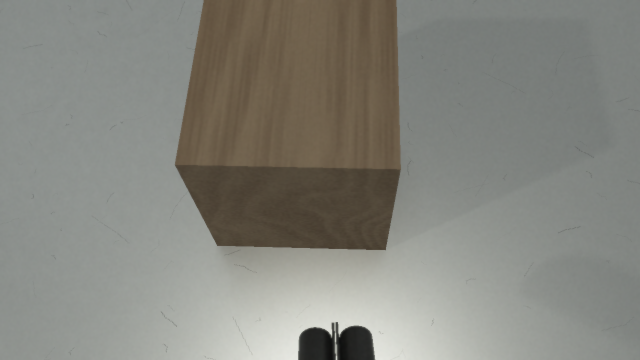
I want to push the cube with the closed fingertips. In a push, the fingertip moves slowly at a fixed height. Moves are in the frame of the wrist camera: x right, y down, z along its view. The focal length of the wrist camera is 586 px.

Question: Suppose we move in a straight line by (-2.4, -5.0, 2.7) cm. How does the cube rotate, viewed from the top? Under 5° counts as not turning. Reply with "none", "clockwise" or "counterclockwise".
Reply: clockwise

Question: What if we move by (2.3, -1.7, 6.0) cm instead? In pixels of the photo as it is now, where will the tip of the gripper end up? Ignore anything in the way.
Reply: (400, 239)

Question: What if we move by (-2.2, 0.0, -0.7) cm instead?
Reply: (233, 349)

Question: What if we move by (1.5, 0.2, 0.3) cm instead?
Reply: (401, 345)
